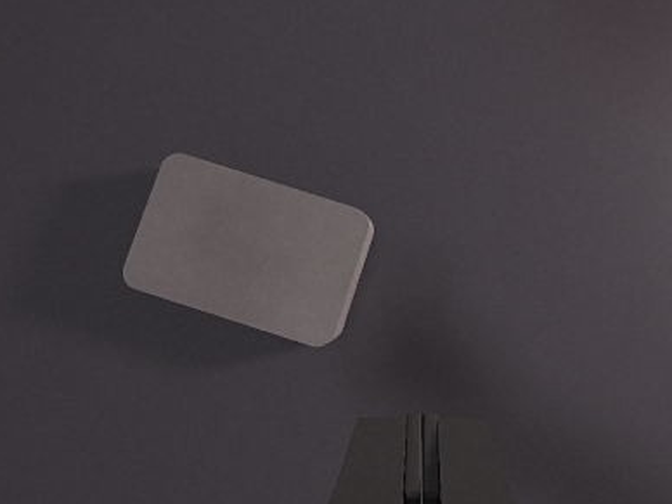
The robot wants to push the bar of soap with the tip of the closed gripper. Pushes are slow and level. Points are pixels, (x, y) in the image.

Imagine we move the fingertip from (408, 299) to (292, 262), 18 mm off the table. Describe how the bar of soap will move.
It slides along with almost no turn.
